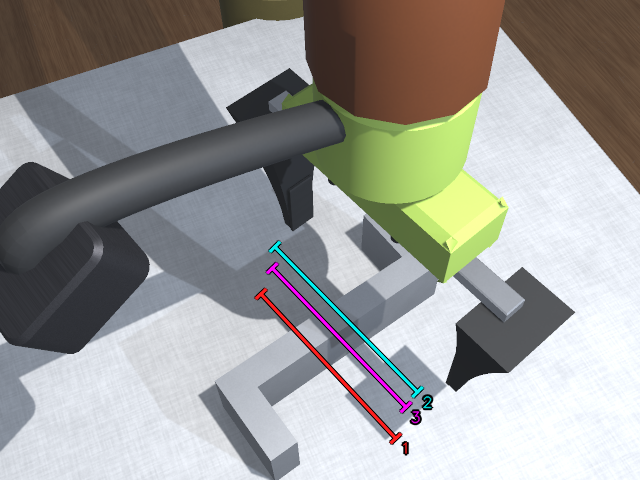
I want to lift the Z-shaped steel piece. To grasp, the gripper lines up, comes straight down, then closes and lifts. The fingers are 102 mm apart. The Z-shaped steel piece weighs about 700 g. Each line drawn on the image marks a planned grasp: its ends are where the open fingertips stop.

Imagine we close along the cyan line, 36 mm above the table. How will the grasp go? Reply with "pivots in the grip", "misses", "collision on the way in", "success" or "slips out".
misses

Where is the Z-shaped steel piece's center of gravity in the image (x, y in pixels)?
(333, 334)
